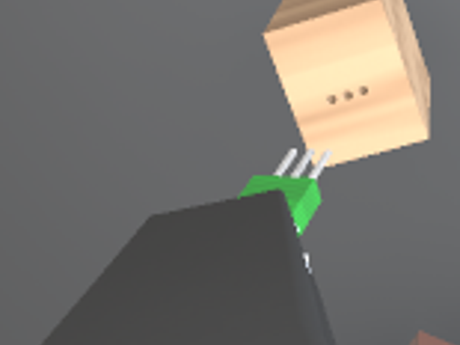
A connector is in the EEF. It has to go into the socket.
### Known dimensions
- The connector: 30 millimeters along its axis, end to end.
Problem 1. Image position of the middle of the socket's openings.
x=347, y=95

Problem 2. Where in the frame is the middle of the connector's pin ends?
x=311, y=151

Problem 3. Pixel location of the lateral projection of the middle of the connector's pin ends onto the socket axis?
x=331, y=155

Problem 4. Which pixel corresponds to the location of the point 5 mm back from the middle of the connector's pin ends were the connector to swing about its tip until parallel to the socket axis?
x=305, y=168

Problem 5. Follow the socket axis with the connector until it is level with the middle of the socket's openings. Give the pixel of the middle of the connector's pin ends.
x=329, y=92

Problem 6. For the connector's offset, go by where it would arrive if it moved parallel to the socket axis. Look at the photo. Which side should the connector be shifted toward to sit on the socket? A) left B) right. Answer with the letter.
B

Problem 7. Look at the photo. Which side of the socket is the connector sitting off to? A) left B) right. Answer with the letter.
A

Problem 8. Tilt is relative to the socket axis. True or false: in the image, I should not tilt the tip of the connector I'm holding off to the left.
False

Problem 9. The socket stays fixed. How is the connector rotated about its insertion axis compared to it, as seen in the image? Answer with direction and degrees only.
clockwise 8 degrees

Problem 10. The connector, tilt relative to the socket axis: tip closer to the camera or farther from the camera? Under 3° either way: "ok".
closer

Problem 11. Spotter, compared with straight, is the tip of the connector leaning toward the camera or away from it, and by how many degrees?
Toward the camera, 17°
